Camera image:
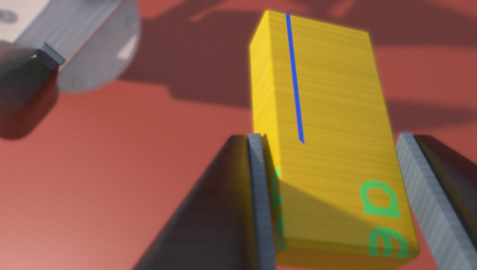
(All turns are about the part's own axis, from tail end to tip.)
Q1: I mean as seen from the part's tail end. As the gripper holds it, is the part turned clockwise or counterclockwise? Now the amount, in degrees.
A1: Clockwise, 15°
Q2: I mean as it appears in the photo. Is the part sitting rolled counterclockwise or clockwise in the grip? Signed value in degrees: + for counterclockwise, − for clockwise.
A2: -15
